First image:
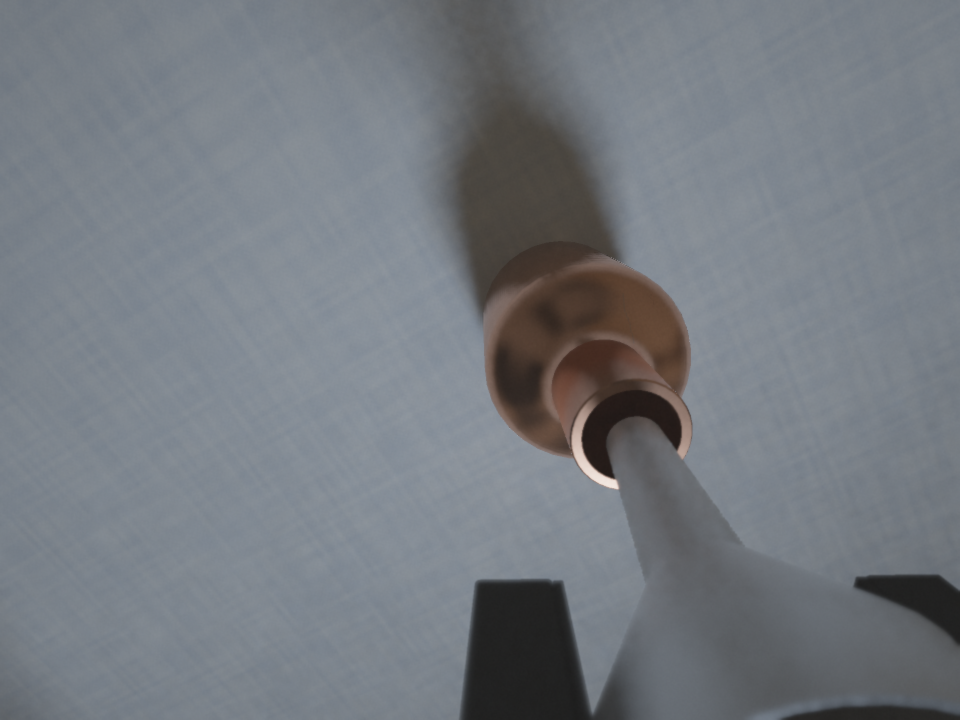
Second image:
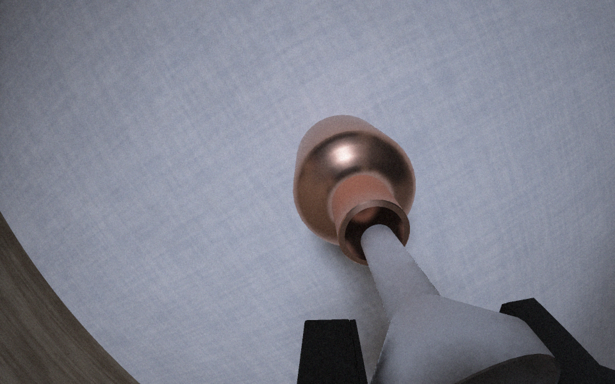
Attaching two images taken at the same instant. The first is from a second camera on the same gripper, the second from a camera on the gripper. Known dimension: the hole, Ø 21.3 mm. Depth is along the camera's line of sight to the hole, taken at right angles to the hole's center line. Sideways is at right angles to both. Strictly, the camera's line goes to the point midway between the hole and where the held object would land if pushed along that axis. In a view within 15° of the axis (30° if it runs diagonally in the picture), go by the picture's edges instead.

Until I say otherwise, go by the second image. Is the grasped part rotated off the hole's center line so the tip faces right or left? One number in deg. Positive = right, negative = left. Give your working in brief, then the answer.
Tip at [377, 239]
50 mm back along its center line: [432, 342]
If it were straight, that would be at [419, 344]
The difference has a component of 12.4 px right
At about 4.64 px/mm, that's 12.4 / 4.64 = 2.7 mm
Its rear end leans asin(2.7 / 50) = 3° that way, so its tip points left
=> -3
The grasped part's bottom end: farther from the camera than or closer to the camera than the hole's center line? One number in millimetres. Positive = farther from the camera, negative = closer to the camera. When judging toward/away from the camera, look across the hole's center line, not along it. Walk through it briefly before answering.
The second image: tip at [377, 239], hole at [374, 234]
The first image: tip at [634, 442], hole at [631, 437]
Let g be the gap along the axis, d the offset away from the second image's camera, and s the offset to the right in the second image
s ≈ 0.1 mm
In the second image it looks 1.9 mm out along the axis: 0.48 g + 0.88 d = 1.9
In the first image it looks 1.3 mm out along the axis: 0.5 g - 0.86 d - 0.11 s = 1.3
Solving: g = 3.3 mm, d = 0.4 mm
=> 0.4
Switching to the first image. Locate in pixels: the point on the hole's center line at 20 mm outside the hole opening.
[662, 487]
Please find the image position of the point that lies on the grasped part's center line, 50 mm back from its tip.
[728, 636]
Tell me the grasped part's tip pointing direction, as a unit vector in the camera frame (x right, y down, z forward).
[0.05, -0.31, 0.95]
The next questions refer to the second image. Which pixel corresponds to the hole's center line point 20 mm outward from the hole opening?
[387, 264]
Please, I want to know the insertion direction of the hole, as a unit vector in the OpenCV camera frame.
[-0.01, -0.33, 0.95]
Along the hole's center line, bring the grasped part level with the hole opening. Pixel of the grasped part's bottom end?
[375, 235]
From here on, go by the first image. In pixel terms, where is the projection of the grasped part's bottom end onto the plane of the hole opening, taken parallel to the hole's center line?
[630, 435]
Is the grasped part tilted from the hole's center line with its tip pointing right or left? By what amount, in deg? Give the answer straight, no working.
Right, 3°
